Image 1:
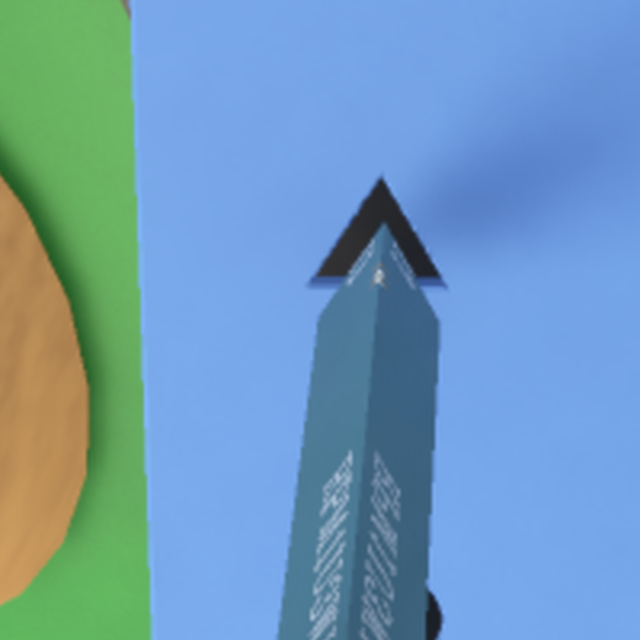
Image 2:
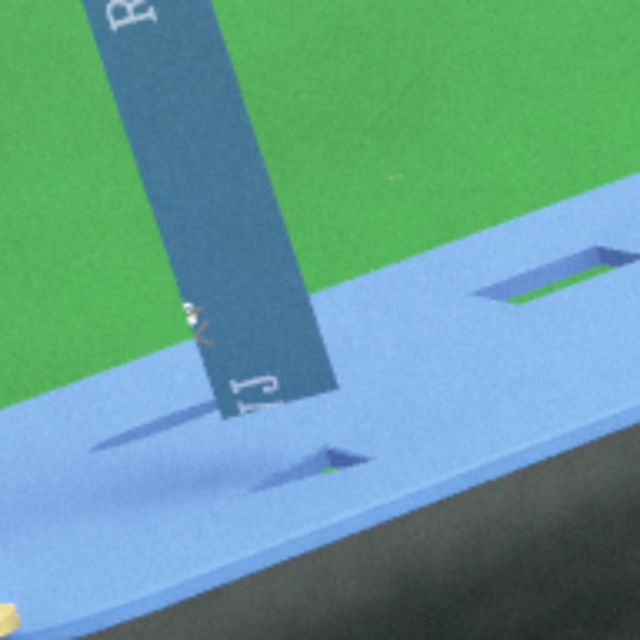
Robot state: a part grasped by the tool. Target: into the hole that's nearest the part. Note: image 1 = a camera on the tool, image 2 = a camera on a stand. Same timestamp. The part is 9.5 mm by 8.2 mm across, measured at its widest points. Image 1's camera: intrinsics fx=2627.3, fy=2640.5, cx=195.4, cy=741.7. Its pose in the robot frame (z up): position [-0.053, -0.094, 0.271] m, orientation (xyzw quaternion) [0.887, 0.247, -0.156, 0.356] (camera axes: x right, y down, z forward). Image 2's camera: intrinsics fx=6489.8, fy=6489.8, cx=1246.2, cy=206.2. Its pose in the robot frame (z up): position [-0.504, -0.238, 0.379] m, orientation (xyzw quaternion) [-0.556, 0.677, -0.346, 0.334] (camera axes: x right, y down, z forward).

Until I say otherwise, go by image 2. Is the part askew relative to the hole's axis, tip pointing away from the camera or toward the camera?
away
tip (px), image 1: (381, 287)
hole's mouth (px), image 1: (379, 250)
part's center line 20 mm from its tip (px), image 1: (369, 418)
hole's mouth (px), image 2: (311, 467)
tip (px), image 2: (287, 394)
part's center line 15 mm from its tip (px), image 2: (226, 213)
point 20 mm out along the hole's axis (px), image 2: (233, 223)
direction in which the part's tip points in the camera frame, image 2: [0.27, 0.93, 0.24]
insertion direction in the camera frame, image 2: [0.27, 0.94, 0.21]
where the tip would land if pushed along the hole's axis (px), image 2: (310, 466)
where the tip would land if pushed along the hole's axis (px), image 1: (382, 251)
